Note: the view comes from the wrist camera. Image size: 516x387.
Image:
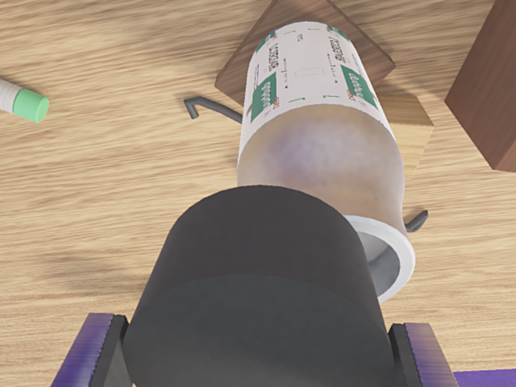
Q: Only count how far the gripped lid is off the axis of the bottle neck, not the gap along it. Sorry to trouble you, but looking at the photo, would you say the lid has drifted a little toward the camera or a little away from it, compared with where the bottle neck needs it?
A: toward

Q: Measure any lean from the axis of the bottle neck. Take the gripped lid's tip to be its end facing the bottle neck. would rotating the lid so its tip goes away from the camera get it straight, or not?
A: no

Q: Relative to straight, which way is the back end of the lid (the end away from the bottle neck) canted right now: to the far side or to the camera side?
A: Camera side

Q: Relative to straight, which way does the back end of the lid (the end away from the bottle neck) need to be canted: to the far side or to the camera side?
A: Far side

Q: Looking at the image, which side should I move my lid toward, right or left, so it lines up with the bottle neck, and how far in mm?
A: Right, 17.8 mm

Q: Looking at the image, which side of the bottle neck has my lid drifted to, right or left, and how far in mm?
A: Left, 17.8 mm

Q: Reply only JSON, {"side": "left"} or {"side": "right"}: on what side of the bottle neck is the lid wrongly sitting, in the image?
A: {"side": "left"}
